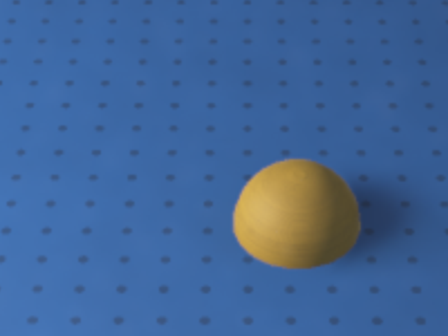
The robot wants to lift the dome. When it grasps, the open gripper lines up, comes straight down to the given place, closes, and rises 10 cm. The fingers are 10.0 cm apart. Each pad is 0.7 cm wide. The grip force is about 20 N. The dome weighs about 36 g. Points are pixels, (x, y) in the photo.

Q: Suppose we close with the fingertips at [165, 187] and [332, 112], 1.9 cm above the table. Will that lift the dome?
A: No
